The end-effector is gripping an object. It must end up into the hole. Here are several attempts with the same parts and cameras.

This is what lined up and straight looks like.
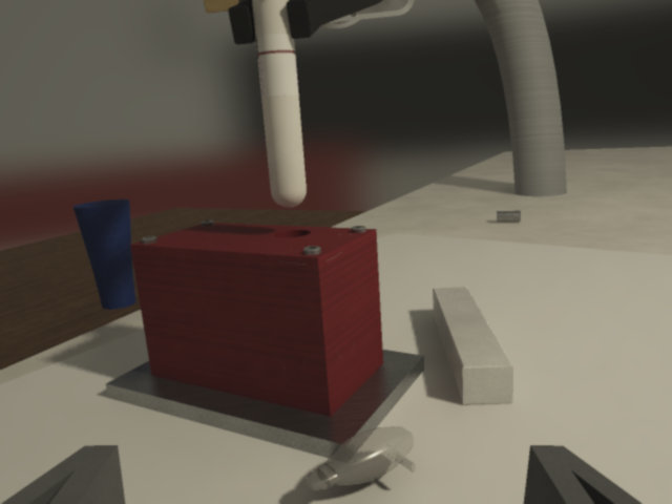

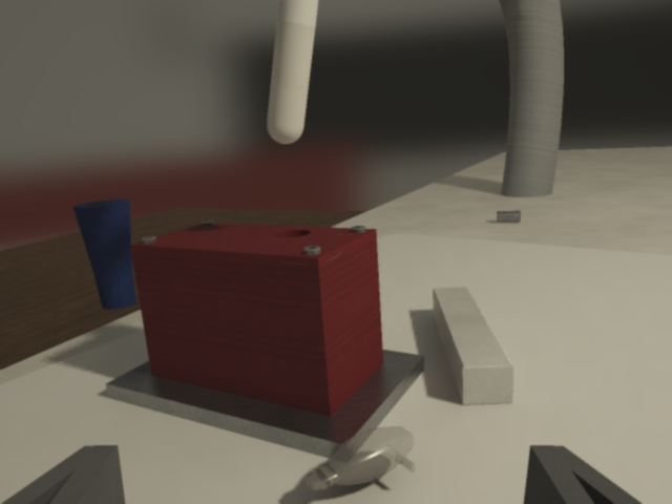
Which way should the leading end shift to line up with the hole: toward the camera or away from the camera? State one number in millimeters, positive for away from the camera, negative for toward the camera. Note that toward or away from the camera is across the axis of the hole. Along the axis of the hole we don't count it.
+1.5
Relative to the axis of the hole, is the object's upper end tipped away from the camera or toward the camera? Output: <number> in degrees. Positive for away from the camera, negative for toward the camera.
-3
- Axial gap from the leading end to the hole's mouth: 36.9 mm

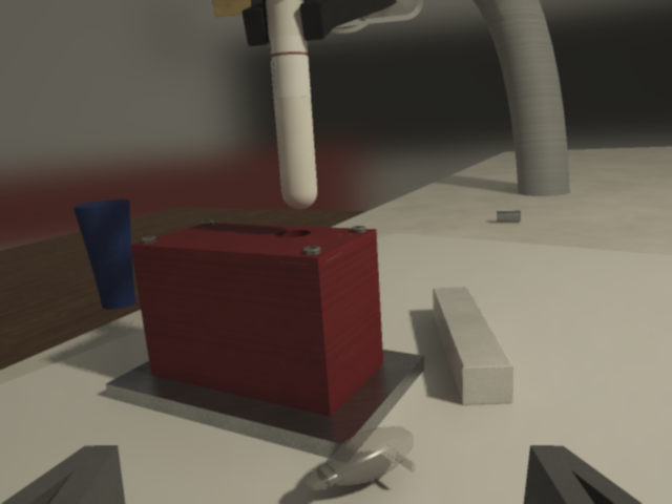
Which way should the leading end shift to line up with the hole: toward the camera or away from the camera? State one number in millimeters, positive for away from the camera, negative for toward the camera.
+1.2
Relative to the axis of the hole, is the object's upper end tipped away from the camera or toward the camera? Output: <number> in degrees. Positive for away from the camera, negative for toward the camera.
+2
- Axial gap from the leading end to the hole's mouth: 10.3 mm

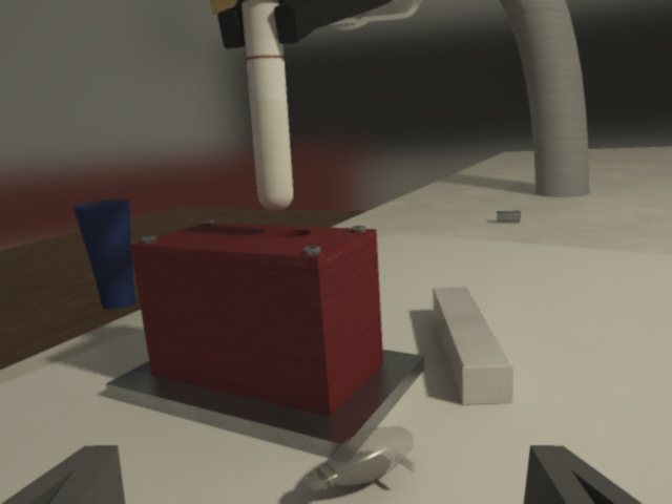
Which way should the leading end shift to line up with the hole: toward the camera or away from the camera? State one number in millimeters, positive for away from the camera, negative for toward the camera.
-1.4
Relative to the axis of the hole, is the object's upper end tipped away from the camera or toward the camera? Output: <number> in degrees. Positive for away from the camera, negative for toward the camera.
0
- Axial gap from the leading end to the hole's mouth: 9.9 mm

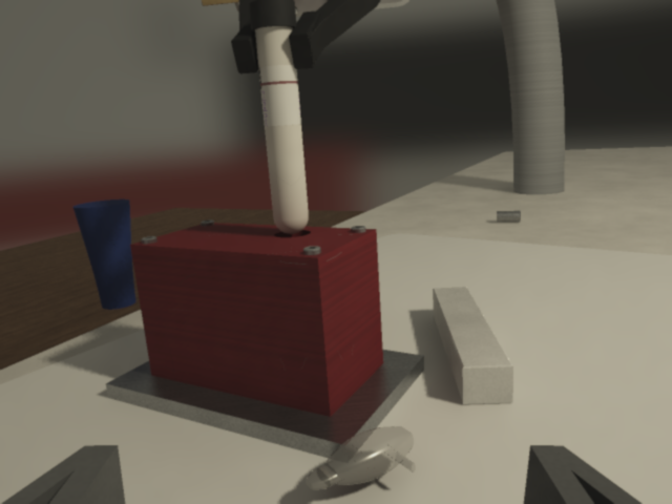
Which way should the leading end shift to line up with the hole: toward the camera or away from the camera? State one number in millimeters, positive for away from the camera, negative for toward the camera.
0.0
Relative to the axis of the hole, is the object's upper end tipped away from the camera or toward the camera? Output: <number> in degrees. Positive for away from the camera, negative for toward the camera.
0
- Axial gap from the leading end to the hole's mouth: 0.2 mm

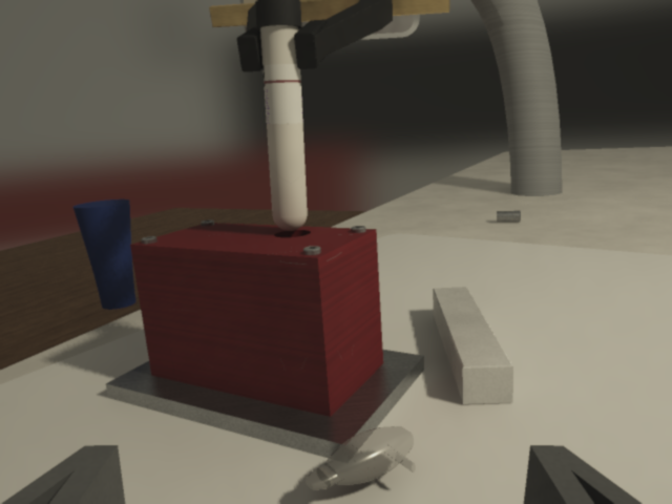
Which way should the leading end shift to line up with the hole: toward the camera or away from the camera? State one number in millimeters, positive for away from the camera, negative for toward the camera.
-2.9
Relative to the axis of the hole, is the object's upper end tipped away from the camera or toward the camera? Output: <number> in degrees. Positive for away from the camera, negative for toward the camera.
-1
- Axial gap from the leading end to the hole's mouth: 0.8 mm

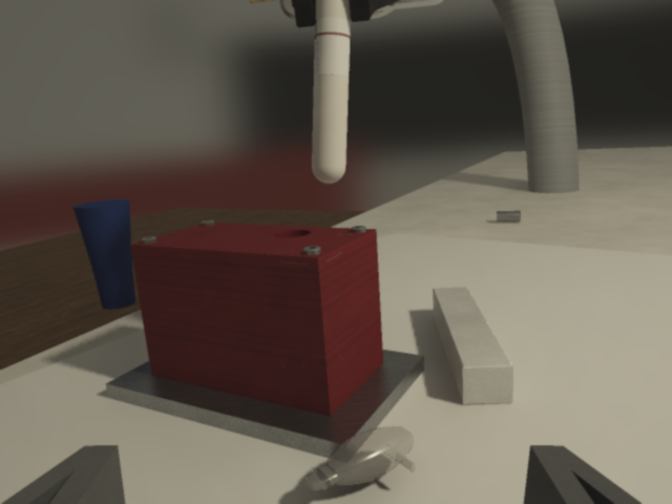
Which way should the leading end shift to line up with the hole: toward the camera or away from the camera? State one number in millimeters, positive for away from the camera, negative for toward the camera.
-11.3
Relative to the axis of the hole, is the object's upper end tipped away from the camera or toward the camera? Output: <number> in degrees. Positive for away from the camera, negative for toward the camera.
+5
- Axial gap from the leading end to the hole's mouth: 18.5 mm
